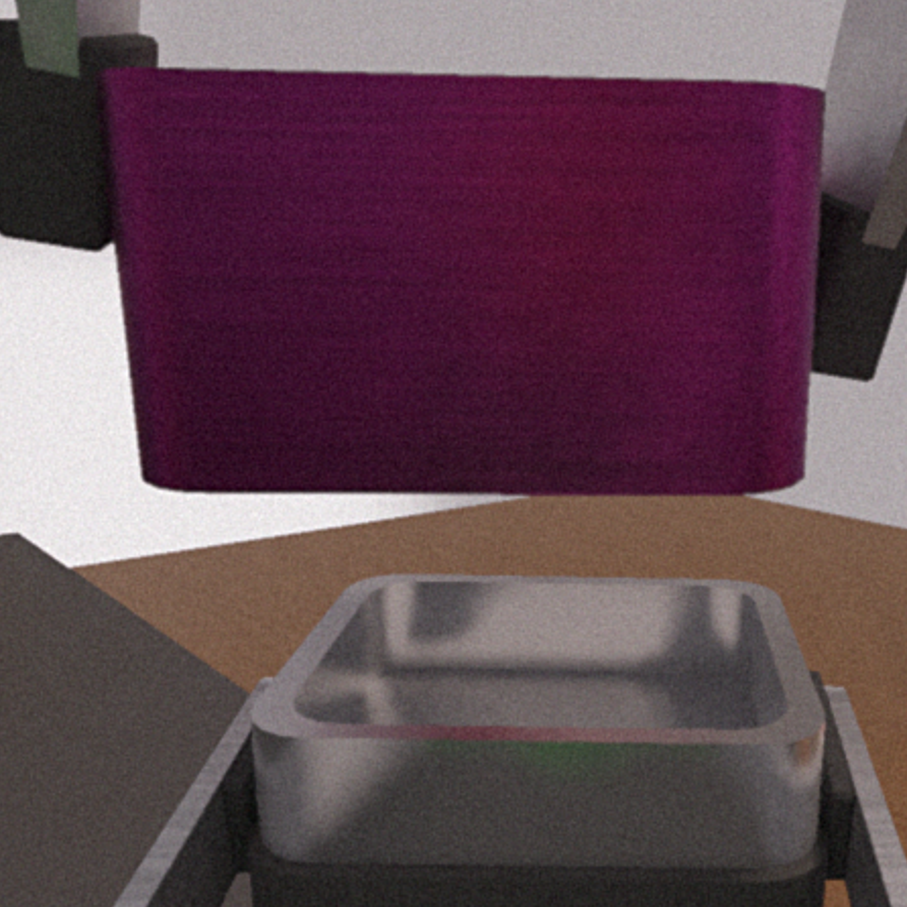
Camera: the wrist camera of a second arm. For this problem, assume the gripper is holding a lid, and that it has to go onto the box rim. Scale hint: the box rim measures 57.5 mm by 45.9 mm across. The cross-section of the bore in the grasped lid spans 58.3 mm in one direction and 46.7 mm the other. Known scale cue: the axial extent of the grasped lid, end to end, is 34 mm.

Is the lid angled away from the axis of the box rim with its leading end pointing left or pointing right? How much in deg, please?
right, 0.5°

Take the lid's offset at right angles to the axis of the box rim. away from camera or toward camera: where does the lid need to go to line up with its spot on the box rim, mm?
away from camera, 1 mm

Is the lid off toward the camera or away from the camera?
toward the camera

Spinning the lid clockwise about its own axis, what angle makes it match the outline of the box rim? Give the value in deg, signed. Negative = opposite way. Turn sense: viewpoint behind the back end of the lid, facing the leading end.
1.8

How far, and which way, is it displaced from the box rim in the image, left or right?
6 mm left

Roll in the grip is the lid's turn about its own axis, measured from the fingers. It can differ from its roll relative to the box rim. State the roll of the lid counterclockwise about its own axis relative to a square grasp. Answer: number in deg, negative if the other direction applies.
-11.6
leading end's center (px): (498, 437)
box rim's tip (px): (553, 643)
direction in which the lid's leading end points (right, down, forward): [-0.01, 0.97, 0.25]
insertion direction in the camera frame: [-0.02, 0.97, 0.25]
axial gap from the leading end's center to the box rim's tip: 25 mm
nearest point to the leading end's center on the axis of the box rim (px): (553, 435)
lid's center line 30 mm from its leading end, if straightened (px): (494, 146)
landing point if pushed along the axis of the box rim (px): (501, 649)
